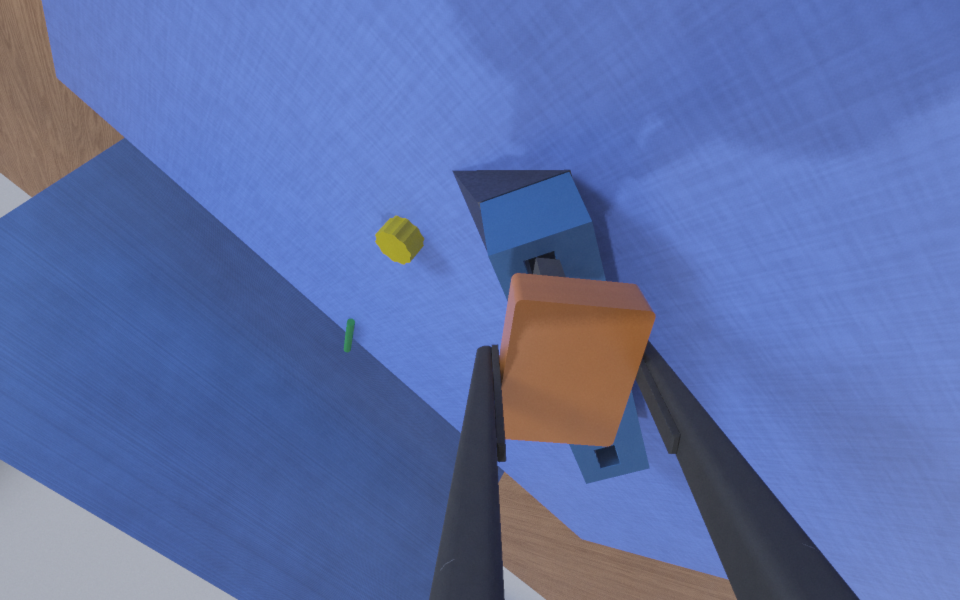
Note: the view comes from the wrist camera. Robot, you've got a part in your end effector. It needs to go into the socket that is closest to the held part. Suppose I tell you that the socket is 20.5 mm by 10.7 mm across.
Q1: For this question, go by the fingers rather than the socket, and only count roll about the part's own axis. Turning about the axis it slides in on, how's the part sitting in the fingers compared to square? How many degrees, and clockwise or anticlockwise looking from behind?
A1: 9 degrees clockwise
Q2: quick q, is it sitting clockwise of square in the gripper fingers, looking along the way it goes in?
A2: yes
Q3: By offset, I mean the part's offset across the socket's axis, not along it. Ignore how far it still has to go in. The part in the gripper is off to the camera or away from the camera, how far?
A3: To the camera, 2.3 mm.
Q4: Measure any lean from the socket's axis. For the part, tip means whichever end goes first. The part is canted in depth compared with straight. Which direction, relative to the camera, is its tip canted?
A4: Away from the camera
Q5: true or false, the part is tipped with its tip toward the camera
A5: false
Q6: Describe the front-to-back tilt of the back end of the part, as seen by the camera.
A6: Leaning toward the camera
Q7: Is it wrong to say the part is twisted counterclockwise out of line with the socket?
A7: Yes
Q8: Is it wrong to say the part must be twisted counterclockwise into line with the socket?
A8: No
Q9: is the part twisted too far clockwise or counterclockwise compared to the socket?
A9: clockwise
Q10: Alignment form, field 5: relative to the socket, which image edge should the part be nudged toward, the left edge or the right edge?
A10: Right edge
